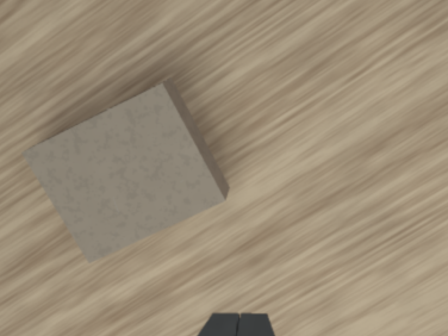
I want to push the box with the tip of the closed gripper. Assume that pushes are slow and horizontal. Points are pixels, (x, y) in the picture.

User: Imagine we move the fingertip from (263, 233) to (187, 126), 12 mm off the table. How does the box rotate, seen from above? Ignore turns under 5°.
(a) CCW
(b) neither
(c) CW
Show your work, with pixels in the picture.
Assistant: In the picture, it goes mostly up.
The center of mass is at (130, 170).
The push's line passes right of the center of mass.
Pushing up, right of the center of mass, turns it counterclockwise.
Answer: a
